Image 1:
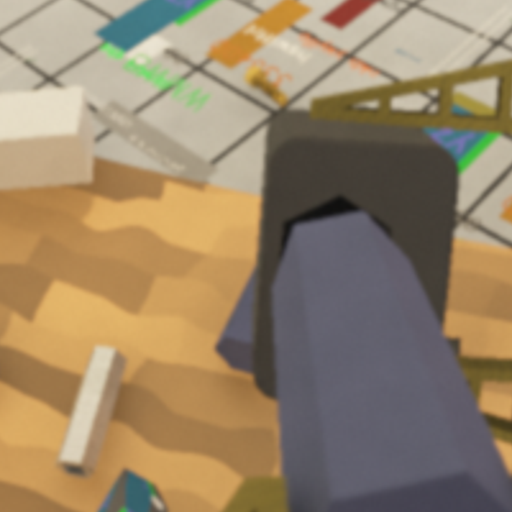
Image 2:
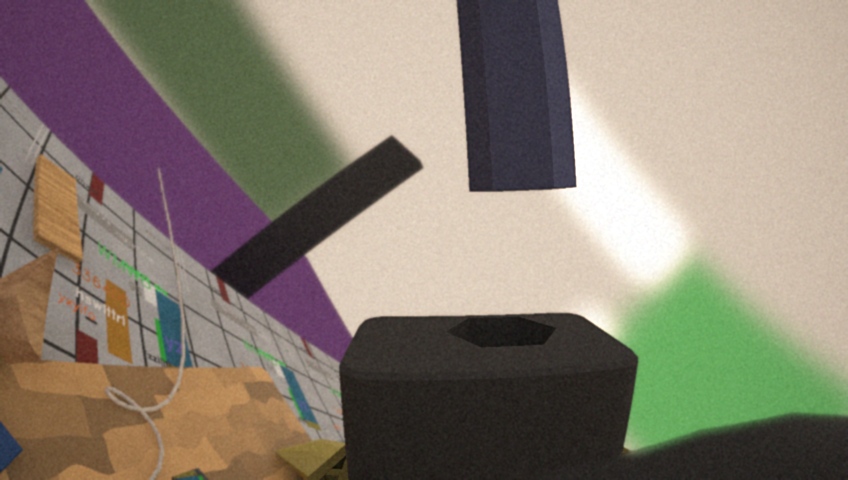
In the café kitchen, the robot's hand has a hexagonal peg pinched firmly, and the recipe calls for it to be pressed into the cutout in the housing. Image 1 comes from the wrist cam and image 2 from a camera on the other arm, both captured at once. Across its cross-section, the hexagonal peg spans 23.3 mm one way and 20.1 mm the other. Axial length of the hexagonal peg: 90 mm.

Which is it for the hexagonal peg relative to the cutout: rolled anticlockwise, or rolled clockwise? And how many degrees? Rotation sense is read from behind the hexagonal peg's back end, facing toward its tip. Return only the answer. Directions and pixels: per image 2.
14° clockwise
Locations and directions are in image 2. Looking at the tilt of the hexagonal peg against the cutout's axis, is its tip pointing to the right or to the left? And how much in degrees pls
2° right
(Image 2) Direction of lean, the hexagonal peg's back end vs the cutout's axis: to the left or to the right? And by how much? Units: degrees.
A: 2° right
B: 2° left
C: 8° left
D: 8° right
B
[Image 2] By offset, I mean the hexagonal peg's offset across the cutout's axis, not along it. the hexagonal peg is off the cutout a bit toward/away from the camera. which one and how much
away, 3 mm
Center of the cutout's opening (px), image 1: (335, 255)
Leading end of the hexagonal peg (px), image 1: (340, 274)
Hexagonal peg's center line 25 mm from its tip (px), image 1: (353, 327)
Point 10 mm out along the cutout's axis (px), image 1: (339, 269)
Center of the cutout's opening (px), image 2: (502, 330)
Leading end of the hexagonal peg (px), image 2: (523, 189)
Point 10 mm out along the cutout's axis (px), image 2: (503, 284)
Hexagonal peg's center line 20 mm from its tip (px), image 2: (517, 97)
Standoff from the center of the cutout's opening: 30 mm
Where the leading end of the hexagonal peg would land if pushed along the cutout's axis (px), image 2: (520, 327)
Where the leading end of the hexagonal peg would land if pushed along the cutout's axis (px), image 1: (328, 233)
